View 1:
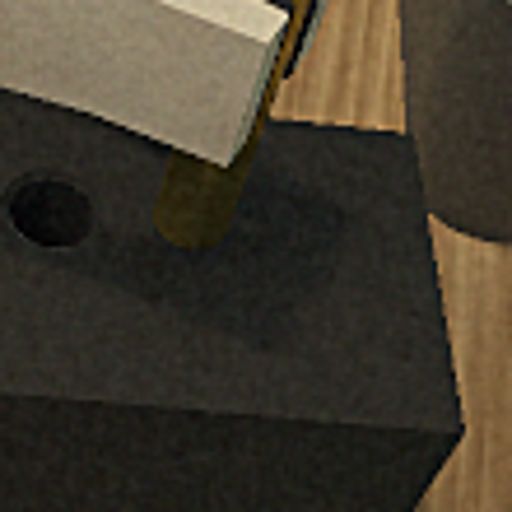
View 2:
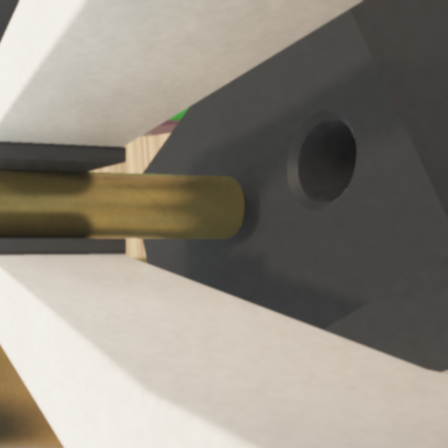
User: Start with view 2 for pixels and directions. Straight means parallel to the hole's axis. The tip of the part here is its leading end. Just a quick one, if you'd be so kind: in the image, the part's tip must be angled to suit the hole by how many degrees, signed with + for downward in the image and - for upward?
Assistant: +2°

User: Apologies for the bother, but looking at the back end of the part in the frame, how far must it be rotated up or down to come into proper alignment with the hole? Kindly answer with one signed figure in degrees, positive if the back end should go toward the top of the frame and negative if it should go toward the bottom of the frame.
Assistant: +2°

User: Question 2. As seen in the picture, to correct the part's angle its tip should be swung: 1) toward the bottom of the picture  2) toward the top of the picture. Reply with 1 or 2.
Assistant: 1

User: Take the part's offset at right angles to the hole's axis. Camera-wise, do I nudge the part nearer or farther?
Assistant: nearer

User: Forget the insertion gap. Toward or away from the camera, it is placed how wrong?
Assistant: Too far away from the camera

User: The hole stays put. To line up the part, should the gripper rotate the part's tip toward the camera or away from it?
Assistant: Rotate the tip 2° toward the camera.

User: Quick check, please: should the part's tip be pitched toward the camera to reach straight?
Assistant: Yes

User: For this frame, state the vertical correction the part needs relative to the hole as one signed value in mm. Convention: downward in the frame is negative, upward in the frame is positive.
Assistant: +7.8 mm
